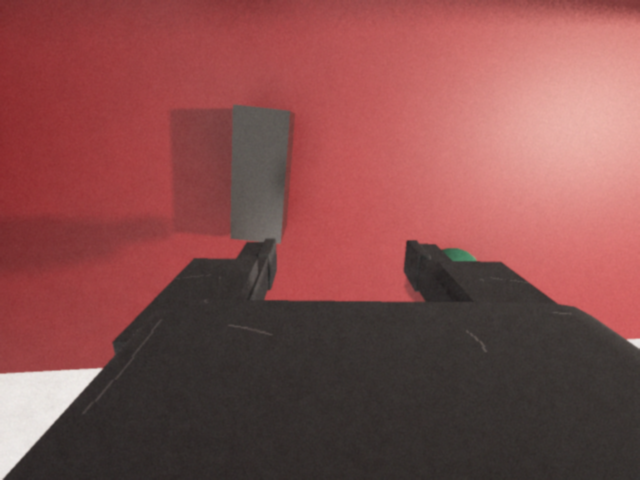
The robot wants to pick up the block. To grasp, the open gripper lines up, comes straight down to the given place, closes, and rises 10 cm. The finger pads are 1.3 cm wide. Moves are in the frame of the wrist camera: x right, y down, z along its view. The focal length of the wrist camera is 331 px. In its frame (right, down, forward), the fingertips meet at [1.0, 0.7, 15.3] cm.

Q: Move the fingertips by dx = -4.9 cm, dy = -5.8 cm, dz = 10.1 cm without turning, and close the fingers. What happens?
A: It's held firmly, and lifts cleanly.

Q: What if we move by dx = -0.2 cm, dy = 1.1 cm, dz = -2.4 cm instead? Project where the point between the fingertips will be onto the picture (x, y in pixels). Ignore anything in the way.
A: [339, 286]

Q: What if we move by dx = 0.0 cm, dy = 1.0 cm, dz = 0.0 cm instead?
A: [340, 276]
